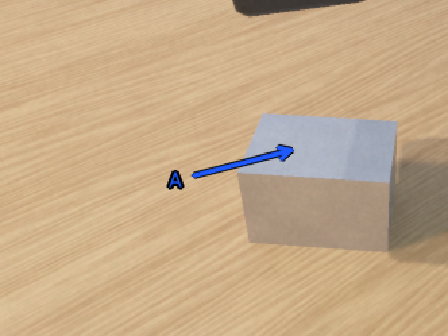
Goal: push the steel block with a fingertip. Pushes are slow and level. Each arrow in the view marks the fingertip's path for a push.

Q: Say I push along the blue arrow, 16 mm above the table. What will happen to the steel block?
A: It slides, and turns clockwise by about 20° (seen from above).
